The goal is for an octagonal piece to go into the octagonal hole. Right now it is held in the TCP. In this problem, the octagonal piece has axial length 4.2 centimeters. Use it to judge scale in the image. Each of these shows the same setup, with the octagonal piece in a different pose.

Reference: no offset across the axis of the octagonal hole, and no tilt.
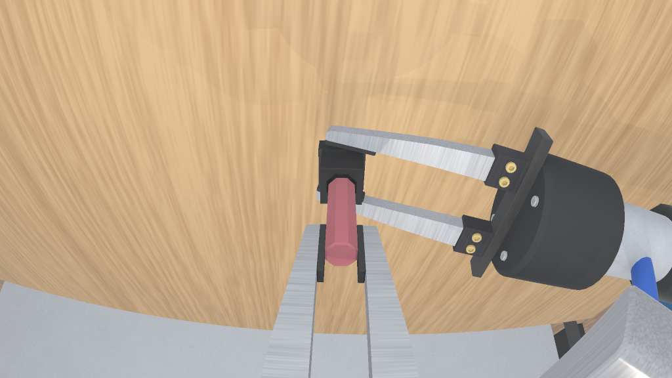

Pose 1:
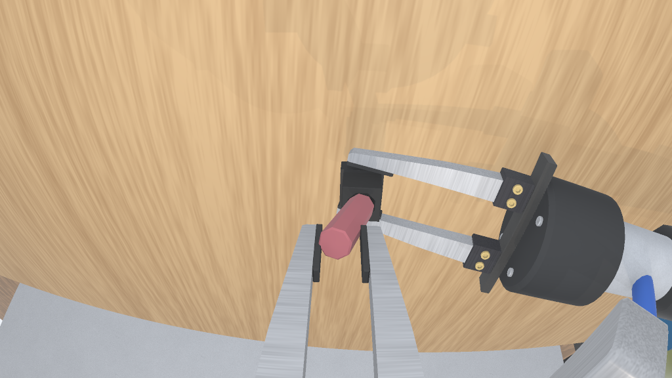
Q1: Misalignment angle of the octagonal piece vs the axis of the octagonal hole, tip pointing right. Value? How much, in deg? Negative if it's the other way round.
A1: 12
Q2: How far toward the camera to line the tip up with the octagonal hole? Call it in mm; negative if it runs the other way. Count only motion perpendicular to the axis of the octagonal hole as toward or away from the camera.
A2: -5.6
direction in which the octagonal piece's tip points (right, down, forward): [0.28, -0.26, 0.93]

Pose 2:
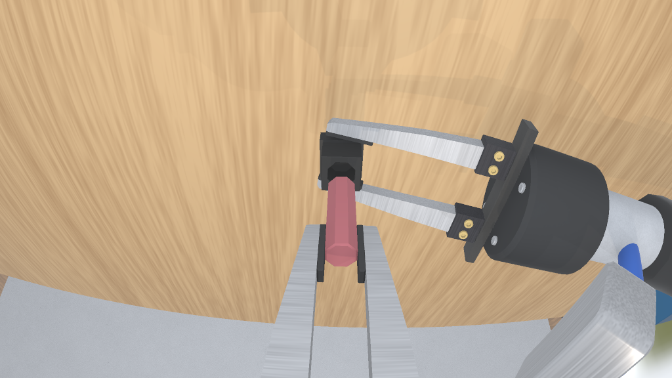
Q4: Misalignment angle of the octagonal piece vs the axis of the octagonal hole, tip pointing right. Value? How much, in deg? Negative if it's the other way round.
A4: 0
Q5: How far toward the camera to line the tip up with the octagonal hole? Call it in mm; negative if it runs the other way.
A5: -2.4
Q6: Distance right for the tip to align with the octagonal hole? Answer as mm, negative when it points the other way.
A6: -0.1
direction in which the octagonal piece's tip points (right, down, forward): [0.01, -0.57, 0.82]

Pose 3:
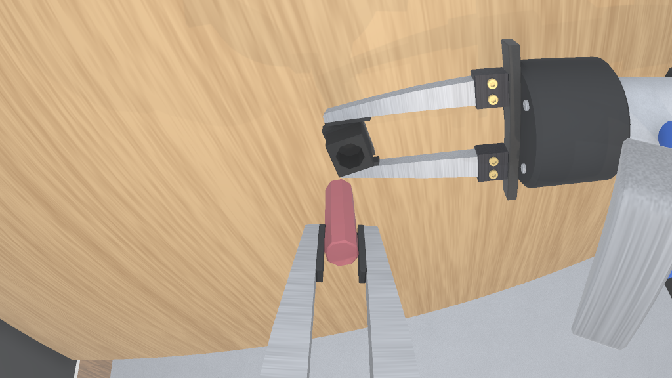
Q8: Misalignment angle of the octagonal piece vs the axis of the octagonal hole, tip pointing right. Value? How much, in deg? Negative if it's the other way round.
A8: -1
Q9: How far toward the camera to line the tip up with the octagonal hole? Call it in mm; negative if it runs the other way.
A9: 4.3
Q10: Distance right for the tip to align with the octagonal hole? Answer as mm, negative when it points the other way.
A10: 5.8
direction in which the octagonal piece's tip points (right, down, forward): [-0.02, -0.52, 0.86]

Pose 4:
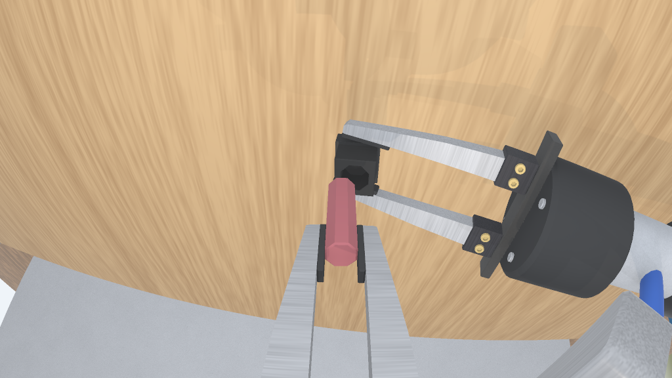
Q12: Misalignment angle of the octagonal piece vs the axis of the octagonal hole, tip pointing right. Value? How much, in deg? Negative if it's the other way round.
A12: -7
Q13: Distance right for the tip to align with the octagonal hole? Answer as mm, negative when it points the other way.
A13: 4.8
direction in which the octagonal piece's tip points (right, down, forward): [0.02, -0.55, 0.84]

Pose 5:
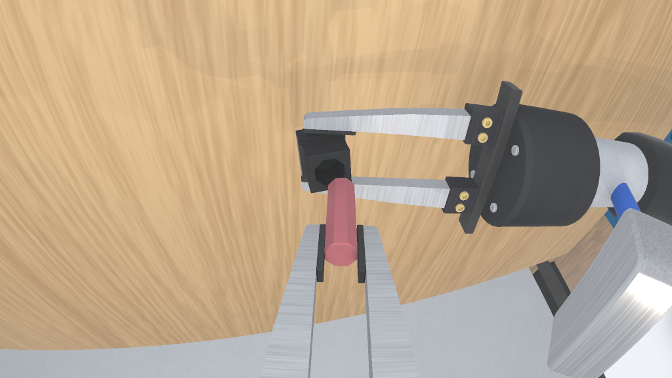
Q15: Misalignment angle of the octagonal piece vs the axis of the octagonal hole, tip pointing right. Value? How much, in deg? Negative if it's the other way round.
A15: 12
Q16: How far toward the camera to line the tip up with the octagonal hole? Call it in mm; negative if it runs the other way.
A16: 7.3
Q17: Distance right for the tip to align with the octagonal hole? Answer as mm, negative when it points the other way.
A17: -2.1
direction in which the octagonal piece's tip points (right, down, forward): [0.02, -0.55, 0.84]

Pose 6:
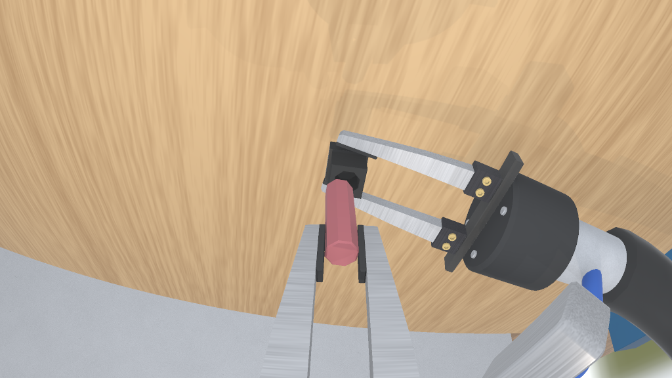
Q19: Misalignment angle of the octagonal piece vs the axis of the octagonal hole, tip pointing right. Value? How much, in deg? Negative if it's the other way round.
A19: -2
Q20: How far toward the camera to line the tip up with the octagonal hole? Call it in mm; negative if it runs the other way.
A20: -14.4
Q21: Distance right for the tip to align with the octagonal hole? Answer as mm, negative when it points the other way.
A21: 3.7
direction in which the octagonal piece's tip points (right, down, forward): [-0.02, -0.52, 0.86]
